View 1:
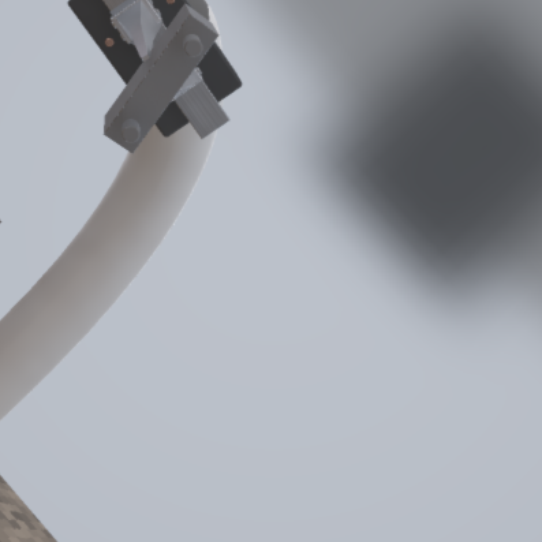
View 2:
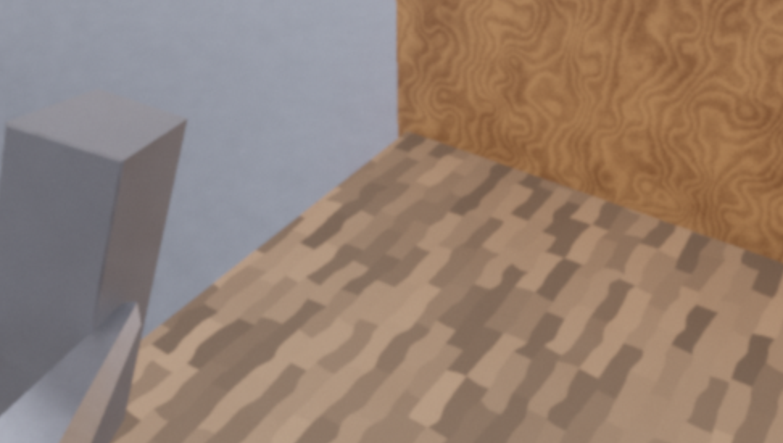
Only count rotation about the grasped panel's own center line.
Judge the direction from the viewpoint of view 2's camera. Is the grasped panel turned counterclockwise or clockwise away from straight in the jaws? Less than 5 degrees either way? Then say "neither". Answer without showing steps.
clockwise
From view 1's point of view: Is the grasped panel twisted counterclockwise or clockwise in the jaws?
counterclockwise
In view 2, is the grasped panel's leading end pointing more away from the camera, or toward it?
away
